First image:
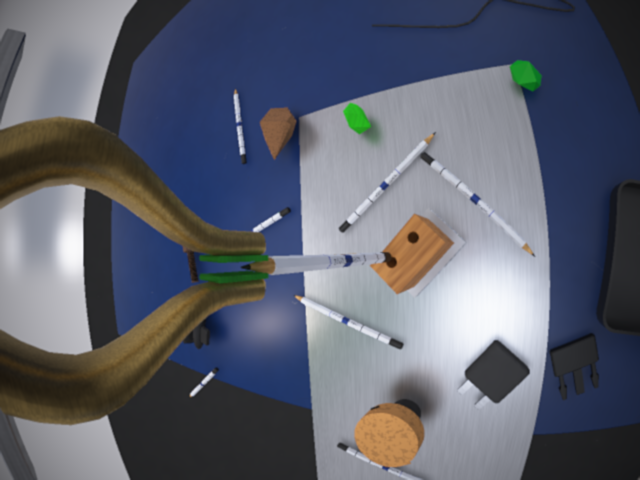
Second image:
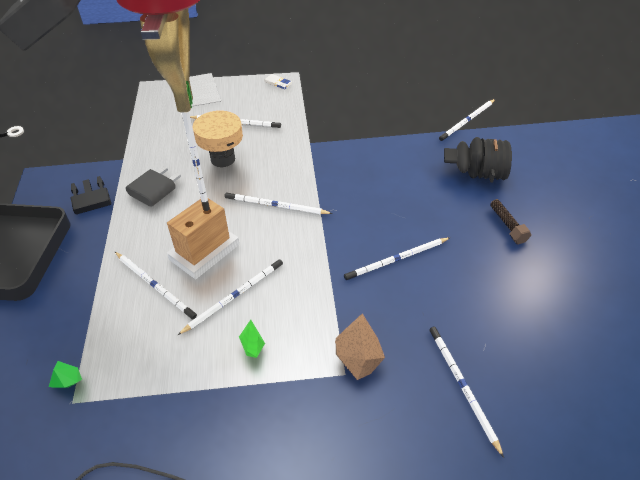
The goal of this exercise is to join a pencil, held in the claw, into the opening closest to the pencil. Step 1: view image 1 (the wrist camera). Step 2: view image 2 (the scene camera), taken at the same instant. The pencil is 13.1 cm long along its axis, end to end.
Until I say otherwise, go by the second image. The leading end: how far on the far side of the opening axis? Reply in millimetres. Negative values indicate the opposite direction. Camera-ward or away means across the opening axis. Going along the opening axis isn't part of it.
-4.0
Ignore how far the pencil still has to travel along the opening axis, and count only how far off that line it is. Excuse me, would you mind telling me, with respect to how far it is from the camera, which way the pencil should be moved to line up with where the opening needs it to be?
Farther from the camera
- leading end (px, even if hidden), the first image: (387, 256)
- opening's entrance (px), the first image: (391, 262)
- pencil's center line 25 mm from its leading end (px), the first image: (373, 258)
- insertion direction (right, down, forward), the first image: [0.53, 0.03, 0.85]
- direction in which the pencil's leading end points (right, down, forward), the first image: [0.53, 0.03, 0.85]
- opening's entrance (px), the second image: (207, 211)
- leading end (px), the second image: (206, 209)
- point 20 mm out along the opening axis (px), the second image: (204, 196)
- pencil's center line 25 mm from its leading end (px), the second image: (202, 190)
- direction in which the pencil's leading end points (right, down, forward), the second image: [0.00, 0.68, 0.73]
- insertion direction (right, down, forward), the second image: [0.00, 0.68, 0.73]
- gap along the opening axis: 6.3 mm
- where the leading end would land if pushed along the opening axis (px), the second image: (207, 213)
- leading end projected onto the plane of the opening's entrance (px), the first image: (390, 256)
